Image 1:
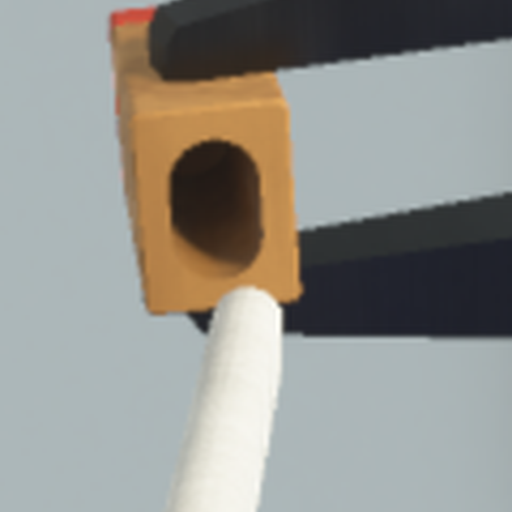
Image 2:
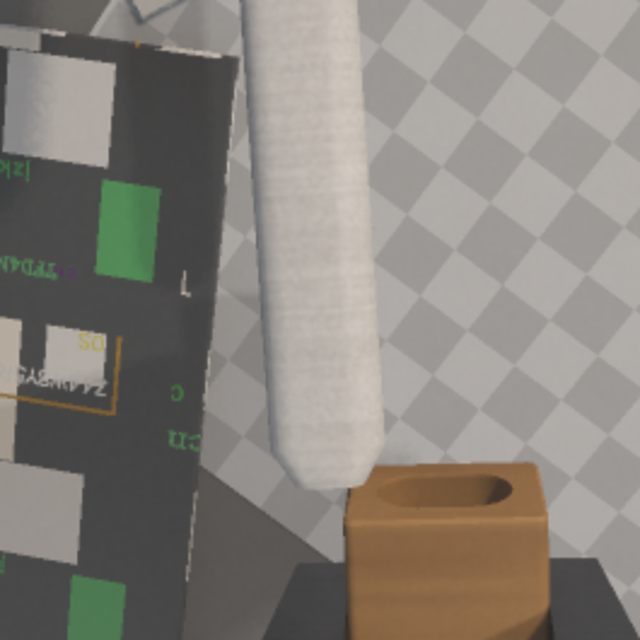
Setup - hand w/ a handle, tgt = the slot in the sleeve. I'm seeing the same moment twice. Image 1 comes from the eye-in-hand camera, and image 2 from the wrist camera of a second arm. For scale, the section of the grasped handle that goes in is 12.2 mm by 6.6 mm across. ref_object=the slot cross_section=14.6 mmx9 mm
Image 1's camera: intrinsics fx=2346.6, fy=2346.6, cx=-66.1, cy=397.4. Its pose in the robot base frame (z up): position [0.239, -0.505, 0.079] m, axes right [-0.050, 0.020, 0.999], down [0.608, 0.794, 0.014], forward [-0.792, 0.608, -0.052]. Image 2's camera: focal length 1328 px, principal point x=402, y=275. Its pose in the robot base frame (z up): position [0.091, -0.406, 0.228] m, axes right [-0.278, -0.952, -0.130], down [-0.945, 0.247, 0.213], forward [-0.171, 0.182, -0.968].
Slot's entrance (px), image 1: x=216, y=210
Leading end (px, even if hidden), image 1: x=250, y=328
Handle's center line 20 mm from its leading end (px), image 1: x=231, y=416
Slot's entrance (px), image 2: x=444, y=489
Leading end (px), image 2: x=330, y=484
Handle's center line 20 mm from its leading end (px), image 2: x=317, y=295
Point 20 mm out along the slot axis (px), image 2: x=440, y=310
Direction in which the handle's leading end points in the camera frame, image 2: [0.06, 1.00, 0.05]
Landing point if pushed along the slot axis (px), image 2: x=331, y=501
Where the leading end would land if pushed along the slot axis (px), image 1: x=248, y=321

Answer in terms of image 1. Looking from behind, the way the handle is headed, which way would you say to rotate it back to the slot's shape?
Counterclockwise.

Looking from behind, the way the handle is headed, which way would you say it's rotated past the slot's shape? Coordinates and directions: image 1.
Clockwise.

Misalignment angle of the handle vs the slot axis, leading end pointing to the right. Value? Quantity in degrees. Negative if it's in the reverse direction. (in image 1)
+11

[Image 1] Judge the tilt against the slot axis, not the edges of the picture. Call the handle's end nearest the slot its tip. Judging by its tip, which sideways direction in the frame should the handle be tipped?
Left

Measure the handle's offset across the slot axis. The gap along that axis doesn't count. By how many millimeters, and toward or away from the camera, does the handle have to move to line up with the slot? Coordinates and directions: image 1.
12.3 mm toward the camera.

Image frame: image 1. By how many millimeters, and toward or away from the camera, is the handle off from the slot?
12.3 mm away from the camera.

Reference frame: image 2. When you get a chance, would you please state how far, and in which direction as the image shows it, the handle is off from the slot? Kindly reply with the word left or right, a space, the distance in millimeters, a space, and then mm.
left 12.1 mm

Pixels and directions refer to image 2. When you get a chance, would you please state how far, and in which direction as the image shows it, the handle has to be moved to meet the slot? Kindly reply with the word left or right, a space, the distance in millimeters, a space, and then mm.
right 12.1 mm
